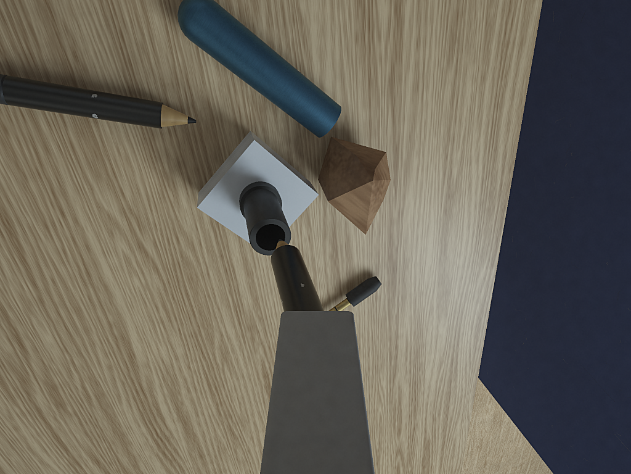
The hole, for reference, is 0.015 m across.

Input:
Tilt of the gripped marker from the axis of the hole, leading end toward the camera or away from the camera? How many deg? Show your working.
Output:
If it were straight, the gripped marker would be seen about 29° from end-on
It's seen about 29° from end-on
Its tail end leans 29 - 29 = 0°
Answer: 0°
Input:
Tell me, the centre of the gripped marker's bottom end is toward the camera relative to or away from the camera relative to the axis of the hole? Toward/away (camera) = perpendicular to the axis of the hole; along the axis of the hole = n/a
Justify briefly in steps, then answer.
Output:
Leading end at [280, 240], hole at [270, 237]
Gap along the axis ≈ 0.2 mm
Pushed straight in, it lands at [280, 240]
Its miss has a component of 5.3 px away from the camera
Scale that way ≈ 1.73 px/mm
Offset = 5.3 / 1.73 = 3.1 mm
Answer: away
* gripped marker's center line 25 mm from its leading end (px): [288, 265]
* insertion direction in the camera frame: [-0.24, -0.45, 0.86]
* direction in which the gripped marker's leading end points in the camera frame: [-0.24, -0.45, 0.86]
